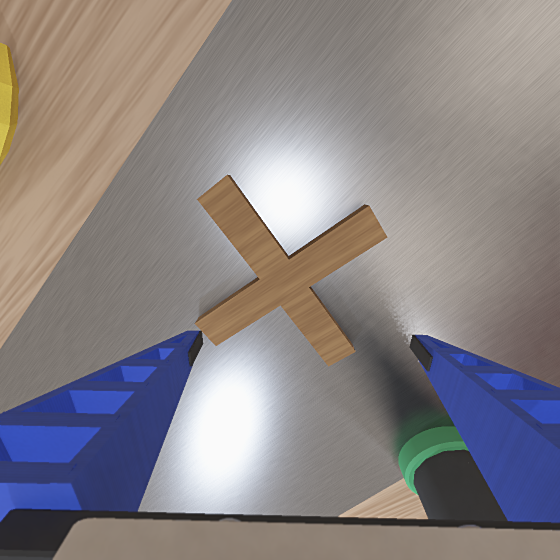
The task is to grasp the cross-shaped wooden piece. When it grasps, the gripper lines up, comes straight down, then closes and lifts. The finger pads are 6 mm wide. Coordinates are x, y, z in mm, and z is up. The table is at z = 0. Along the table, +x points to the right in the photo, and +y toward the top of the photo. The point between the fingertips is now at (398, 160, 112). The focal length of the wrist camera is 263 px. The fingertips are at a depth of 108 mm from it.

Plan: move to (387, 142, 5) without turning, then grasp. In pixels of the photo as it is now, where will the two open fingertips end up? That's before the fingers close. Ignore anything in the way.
(228, 282) and (332, 284)

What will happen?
It's held firmly, and lifts cleanly.
